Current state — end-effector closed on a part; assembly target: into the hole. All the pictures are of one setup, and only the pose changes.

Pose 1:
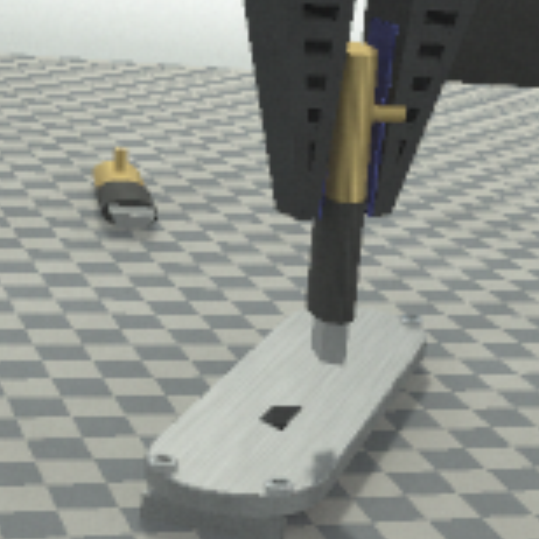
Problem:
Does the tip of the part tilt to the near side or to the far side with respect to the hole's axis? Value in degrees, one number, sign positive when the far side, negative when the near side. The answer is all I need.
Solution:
+1

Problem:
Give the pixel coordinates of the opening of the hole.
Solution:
(279, 415)

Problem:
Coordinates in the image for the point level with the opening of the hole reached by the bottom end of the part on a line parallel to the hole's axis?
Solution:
(317, 432)

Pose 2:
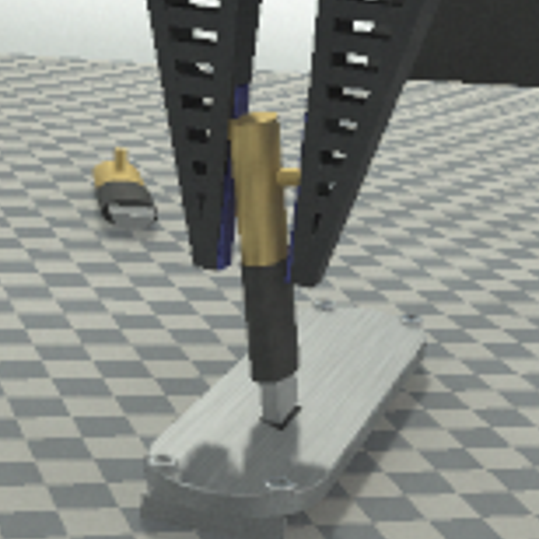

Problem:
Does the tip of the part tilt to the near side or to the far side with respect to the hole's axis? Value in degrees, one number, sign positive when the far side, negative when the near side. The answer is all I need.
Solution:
-1

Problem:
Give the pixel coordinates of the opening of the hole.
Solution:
(279, 415)

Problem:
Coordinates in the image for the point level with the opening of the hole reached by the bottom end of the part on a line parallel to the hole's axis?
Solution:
(279, 416)

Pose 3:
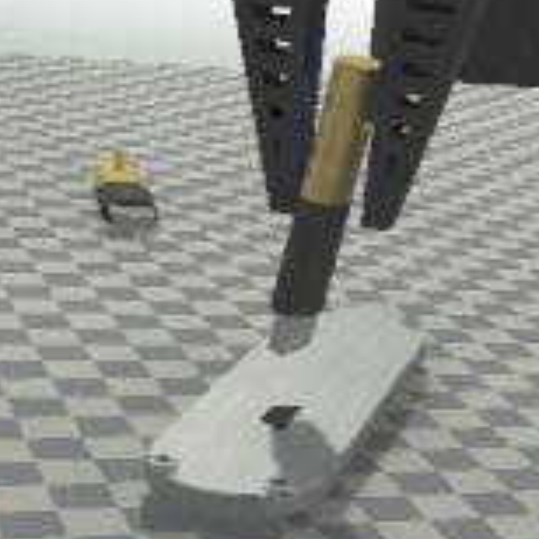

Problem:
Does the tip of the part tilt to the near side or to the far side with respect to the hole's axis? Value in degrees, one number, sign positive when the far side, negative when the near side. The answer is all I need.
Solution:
+1

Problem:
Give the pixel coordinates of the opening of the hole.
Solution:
(279, 415)

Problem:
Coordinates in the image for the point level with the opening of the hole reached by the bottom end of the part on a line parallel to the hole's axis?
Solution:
(279, 406)

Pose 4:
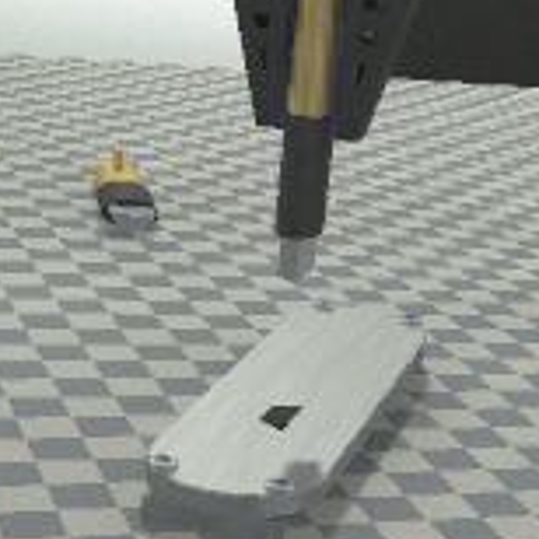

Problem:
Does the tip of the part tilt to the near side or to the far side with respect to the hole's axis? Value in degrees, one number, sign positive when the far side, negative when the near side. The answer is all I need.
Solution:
0

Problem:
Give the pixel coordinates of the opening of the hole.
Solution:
(279, 415)

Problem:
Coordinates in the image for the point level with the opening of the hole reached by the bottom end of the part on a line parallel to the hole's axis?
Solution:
(279, 415)

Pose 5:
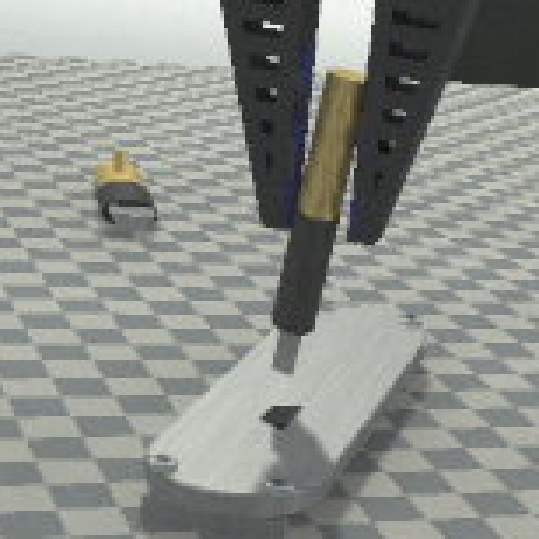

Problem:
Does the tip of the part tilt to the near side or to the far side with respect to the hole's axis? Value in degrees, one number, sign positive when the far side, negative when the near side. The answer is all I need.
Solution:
-2

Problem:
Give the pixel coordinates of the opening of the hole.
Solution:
(279, 415)

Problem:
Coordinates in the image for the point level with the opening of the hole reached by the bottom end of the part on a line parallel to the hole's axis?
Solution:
(277, 410)

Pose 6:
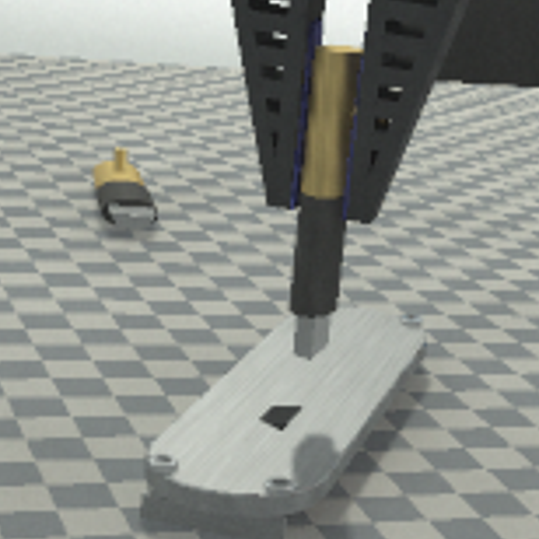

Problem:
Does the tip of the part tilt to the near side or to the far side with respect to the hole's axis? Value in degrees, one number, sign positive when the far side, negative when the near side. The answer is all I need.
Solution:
-2

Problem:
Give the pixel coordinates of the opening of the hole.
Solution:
(279, 415)

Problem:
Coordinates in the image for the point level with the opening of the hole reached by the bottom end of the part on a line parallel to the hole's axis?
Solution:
(301, 418)
